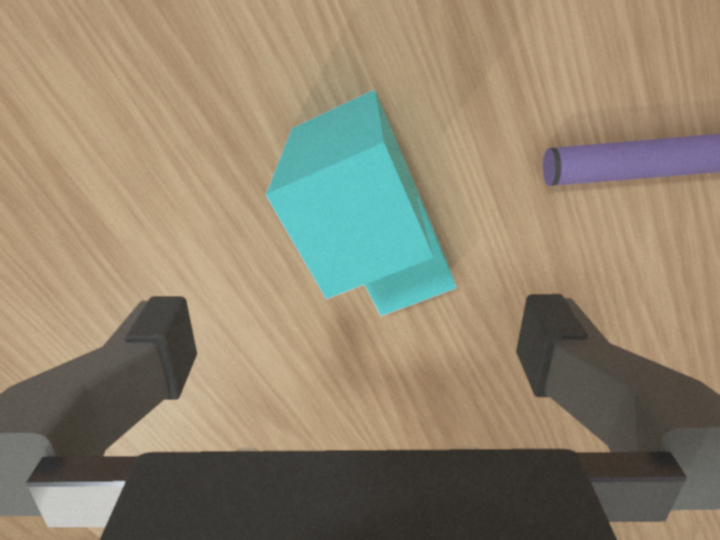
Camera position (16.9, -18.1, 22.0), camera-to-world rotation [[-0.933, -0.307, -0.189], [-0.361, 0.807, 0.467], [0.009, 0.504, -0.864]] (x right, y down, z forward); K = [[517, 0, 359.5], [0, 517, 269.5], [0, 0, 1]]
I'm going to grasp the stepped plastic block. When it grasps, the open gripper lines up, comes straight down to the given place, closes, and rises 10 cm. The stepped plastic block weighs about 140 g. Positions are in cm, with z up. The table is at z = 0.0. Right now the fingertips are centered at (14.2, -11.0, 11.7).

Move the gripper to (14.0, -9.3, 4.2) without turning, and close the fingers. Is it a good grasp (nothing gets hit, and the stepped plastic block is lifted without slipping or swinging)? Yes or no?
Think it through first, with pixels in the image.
Open fingertips: (240, 245) and (449, 244)
Their height above the table: 4.2 cm
Way in: clear.
The fingers overlap it by 3.3 cm from their tips.
They only catch its edge, so the first finger pushes it aside.
Answer: No

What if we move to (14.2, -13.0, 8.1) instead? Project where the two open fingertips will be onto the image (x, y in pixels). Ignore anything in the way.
(240, 201) and (519, 199)

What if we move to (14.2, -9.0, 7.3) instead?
(215, 294) and (455, 292)
